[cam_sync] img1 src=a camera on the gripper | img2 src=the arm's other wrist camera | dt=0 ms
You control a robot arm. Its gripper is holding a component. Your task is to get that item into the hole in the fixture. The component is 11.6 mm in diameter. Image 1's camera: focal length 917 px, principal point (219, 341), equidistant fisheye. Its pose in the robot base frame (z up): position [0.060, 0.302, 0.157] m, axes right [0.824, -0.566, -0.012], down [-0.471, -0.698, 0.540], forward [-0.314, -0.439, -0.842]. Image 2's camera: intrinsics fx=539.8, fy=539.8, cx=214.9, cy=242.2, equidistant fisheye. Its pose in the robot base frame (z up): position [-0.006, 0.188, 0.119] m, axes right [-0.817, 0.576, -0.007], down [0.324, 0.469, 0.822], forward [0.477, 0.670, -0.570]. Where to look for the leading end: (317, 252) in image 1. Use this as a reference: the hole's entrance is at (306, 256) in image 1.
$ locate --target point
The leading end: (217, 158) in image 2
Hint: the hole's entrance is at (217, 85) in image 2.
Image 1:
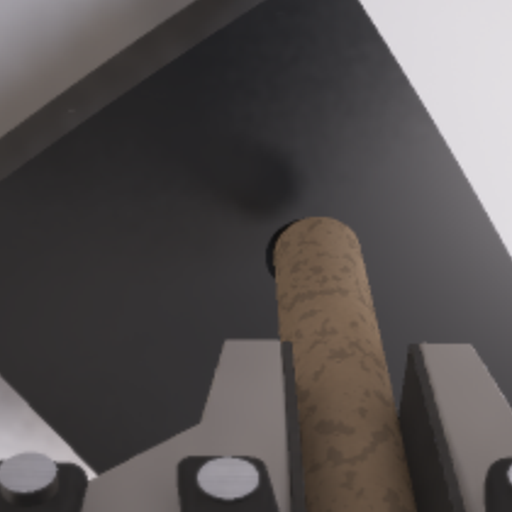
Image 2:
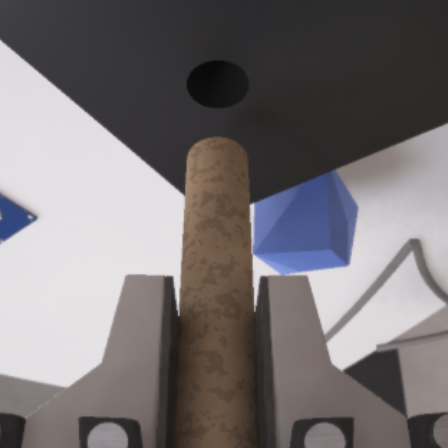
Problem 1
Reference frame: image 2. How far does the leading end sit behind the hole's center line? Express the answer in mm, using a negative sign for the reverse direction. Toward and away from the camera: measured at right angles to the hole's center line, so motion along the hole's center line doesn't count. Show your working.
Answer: Image 2: leading end at (217, 158), hole at (217, 85)
Image 1: leading end at (317, 252), hole at (306, 256)
Let g be the gap along the axis, d the offset away from image 2's camera, and s the offset to the right in image 2
s ≈ 0.0 mm
In image 2 it looks 14.0 mm out along the axis: 0.62 g + 0.78 d = 14.0
In image 1 it looks -0.2 mm out along the axis: 0.46 g - 0.87 d - 0.17 s = -0.2
Solving: g = 13.4 mm, d = 7.3 mm
Final answer: 7.3
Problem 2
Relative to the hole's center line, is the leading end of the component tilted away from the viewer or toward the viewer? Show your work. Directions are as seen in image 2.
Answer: Leading end at (217, 158)
50 mm back along its center line: (216, 411)
If it were straight, that would be at (215, 417)
The difference has a component of 5.5 px toward the viewer
At about 2.0 px/mm, that's 5.5 / 2.0 = 2.8 mm
Its back end leans asin(2.8 / 50) = 3° that way, so its leading end points away from the viewer
Final answer: away
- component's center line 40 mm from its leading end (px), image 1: (346, 457)
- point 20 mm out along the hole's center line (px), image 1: (317, 325)
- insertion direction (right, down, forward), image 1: [0.01, -0.54, 0.84]
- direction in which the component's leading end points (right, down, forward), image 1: [0.01, -0.58, 0.81]
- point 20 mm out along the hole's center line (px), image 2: (217, 157)
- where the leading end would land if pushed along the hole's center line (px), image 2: (217, 112)
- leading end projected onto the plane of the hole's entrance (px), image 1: (309, 211)
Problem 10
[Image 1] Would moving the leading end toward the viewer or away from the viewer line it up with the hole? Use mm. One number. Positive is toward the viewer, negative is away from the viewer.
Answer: -7.2
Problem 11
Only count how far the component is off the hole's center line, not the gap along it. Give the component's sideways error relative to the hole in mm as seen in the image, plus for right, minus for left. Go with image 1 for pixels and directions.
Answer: +1.5 mm
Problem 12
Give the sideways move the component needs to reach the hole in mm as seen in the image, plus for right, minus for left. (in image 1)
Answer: -1.5 mm
